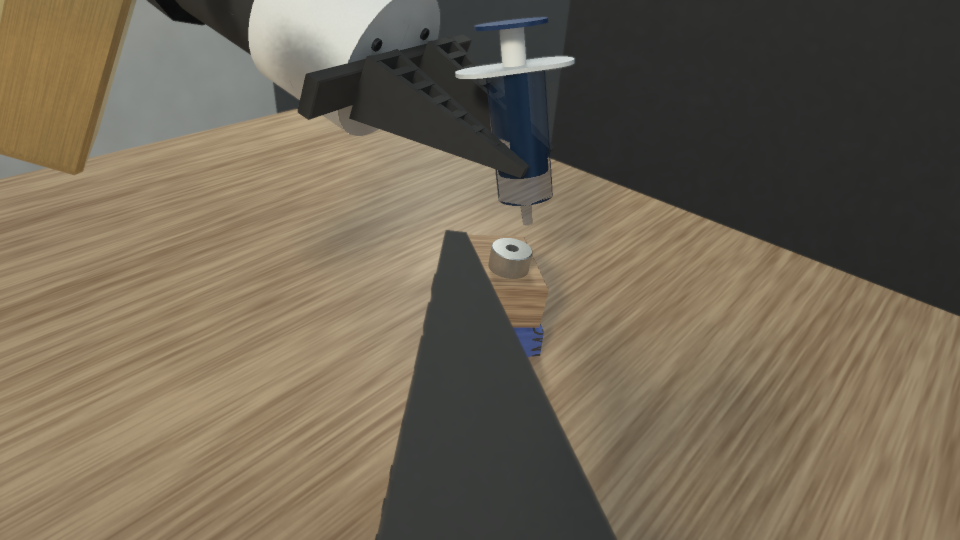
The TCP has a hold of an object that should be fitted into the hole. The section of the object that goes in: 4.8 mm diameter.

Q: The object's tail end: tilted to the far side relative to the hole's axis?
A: Yes

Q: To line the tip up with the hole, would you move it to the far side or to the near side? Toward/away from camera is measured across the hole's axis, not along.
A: Near side

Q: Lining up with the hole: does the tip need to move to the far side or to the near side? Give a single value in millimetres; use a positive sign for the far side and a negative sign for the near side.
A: -2.6

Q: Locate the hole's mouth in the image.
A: (512, 248)

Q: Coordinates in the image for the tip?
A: (527, 223)

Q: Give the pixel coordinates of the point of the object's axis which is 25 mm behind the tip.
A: (522, 164)

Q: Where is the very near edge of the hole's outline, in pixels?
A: (511, 251)

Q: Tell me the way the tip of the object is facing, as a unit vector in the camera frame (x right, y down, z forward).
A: [0.11, 0.90, 0.41]

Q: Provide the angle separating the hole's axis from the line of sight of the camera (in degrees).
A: 60

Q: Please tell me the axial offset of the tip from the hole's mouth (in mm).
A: 11.4

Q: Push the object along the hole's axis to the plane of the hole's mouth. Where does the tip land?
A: (522, 247)
